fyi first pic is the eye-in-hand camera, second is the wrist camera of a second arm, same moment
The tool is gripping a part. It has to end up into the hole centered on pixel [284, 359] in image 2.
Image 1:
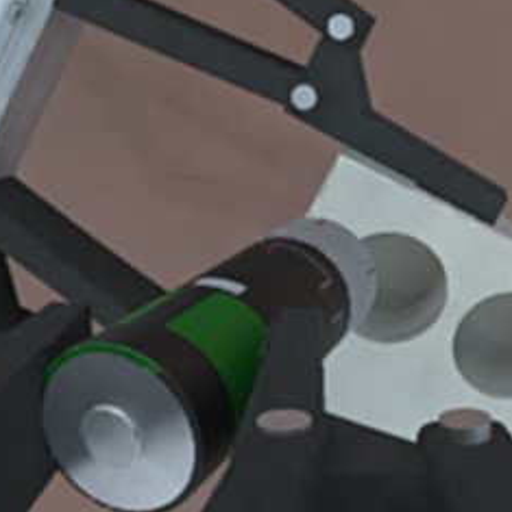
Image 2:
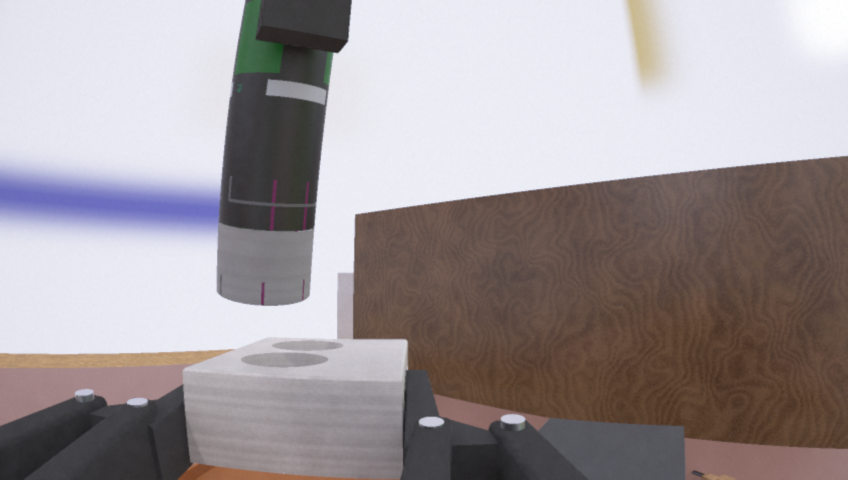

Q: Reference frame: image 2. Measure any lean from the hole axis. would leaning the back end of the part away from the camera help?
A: yes
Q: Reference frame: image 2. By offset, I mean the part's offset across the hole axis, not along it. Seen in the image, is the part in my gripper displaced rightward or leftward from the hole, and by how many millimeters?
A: Leftward, 4.9 mm
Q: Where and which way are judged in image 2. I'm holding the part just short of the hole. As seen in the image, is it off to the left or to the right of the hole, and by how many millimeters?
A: To the left, 4.9 mm
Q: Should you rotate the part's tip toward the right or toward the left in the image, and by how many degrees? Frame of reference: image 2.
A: Toward the right, 2°
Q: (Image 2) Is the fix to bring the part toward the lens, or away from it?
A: Away from the lens, 13.0 mm.
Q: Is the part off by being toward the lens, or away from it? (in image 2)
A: Toward the lens, 13.0 mm.
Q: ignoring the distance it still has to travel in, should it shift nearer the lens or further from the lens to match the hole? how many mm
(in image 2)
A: further from the lens, 13.0 mm
